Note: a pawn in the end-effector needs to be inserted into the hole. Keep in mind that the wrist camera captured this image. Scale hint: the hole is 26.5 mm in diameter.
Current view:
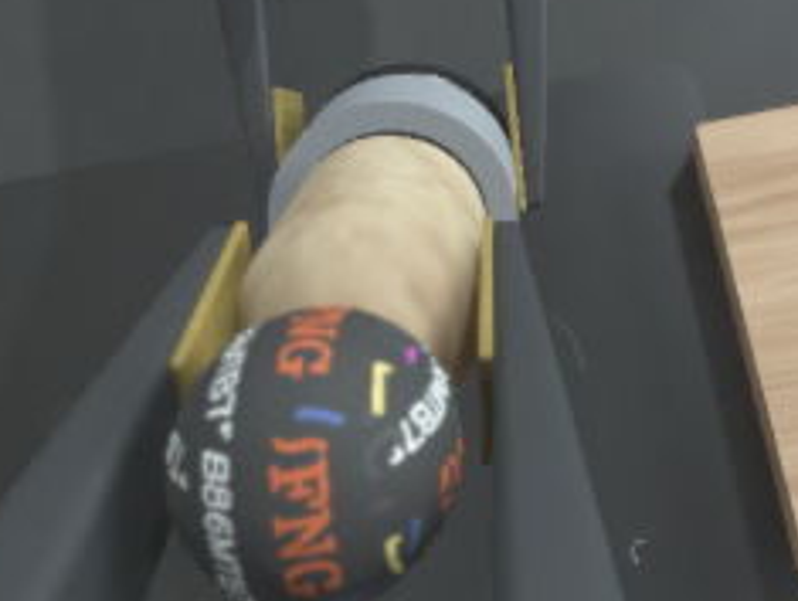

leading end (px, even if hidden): [390, 227]
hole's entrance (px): [393, 221]
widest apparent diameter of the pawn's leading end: 186 px
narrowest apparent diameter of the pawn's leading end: 172 px
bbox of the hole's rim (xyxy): [298, 130, 487, 307]
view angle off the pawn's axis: 23 deg
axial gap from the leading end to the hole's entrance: 3.4 mm
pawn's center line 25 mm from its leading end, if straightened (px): [362, 313]
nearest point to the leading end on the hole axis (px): [390, 230]
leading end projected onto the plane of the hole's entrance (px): [393, 217]
